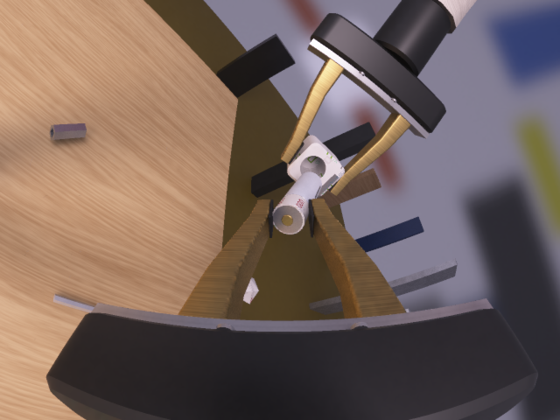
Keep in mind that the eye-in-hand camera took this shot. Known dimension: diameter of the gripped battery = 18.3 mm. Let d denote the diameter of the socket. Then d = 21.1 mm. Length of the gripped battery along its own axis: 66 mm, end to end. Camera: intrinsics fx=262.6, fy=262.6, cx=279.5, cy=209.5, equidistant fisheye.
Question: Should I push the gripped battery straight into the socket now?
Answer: Not yet. Swing the gripped battery's tail end 14° right and 6° to the far side, pivoting on its tip. Shift the gripped battery 0.005 m right and 0.006 m to the near side. Then slide it straight in.
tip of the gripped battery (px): (310, 183)
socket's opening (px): (313, 168)
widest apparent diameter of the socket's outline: 26 px
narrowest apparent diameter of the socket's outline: 25 px
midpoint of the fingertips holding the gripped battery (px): (291, 209)
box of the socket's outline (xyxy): [300, 155, 325, 180]
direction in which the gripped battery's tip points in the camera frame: [0.29, -0.39, 0.87]
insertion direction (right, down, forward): [0.03, -0.44, 0.90]
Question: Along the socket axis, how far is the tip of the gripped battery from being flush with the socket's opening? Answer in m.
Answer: Can't tell exactly at this size: roughly 0.011 to 0.033 m. A closer look would help.
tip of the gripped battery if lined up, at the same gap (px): (314, 174)
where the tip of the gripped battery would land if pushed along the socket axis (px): (308, 176)
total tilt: 15°
